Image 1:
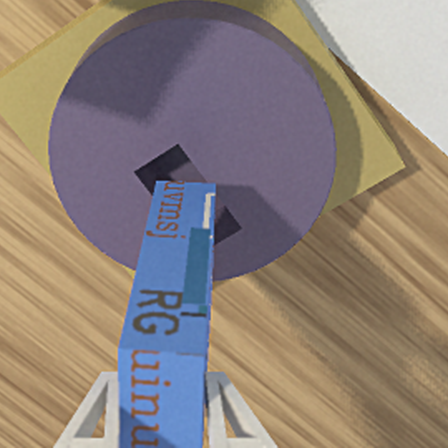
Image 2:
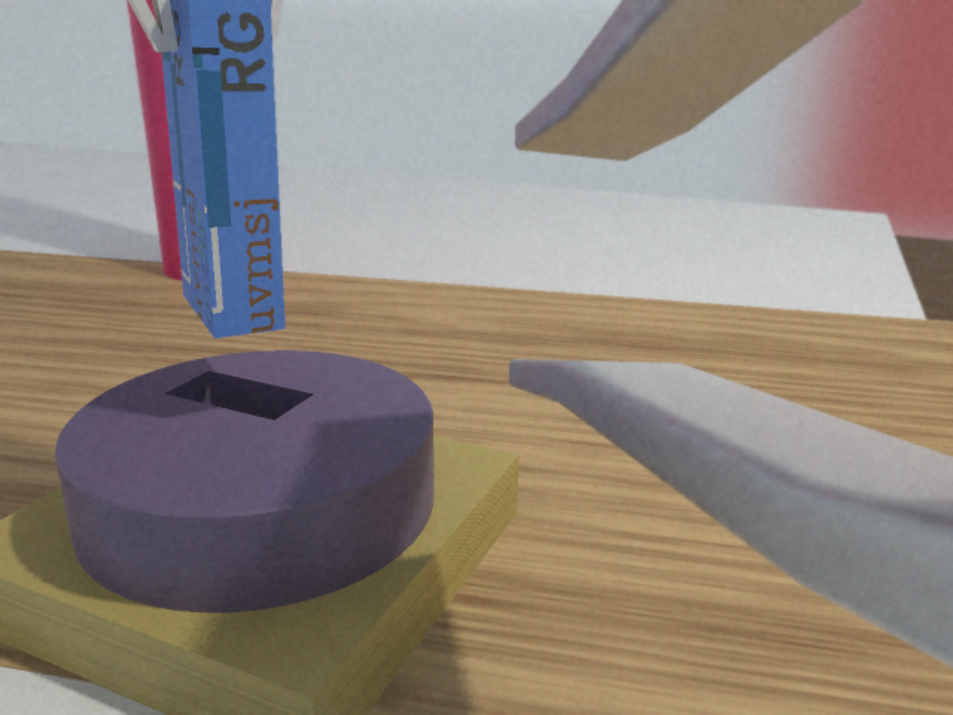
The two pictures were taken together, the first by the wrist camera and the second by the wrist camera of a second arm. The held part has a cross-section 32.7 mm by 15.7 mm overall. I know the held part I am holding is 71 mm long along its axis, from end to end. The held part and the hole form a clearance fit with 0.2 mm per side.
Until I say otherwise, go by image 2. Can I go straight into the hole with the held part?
Not yet. Turn the held part 36° anticlockwise, as seen from its tail end. Then guide it straight in.
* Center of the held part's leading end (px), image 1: x=184, y=237
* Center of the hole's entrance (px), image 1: x=188, y=200
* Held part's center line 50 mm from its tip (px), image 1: x=169, y=354
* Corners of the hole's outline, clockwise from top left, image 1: x=133, y=171, x=178, y=143, x=242, y=228, x=198, y=254
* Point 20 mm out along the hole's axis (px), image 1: x=185, y=234
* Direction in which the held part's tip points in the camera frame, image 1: [0.10, -0.29, 0.95]
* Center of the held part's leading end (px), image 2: x=232, y=311
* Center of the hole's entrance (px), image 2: x=239, y=393
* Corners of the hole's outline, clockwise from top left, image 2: x=163, y=393, x=208, y=370, x=314, y=394, x=274, y=420
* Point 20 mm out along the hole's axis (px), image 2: x=231, y=317
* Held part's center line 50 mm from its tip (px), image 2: x=216, y=91
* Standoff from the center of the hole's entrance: 21.3 mm
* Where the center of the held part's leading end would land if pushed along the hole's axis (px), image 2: x=240, y=393
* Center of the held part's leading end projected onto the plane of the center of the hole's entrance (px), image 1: x=187, y=200

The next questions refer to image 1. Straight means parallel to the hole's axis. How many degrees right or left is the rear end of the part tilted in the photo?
2° left.

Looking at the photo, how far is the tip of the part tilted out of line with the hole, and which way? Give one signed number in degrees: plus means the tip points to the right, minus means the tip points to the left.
2°

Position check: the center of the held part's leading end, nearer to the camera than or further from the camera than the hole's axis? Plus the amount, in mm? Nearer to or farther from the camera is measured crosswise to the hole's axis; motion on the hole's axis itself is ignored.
Further, 0.1 mm
